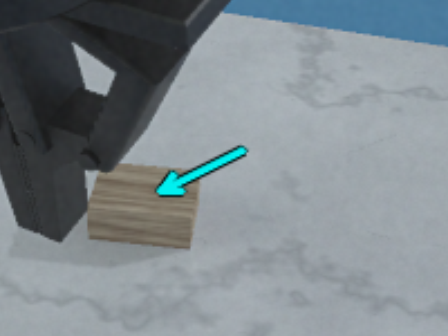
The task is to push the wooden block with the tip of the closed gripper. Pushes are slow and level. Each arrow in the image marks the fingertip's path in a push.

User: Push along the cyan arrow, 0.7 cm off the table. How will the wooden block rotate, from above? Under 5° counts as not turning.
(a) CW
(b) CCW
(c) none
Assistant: a
